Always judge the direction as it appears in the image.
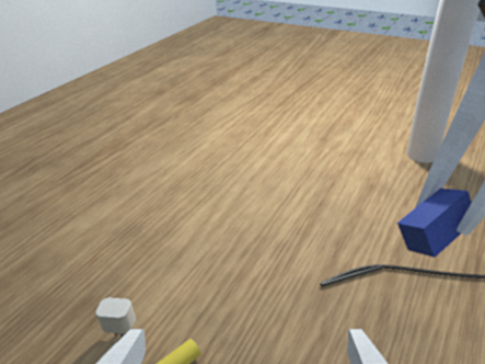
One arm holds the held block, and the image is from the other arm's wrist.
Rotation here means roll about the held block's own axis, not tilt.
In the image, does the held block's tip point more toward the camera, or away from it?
Toward

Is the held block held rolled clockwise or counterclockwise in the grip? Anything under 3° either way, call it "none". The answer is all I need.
Counterclockwise
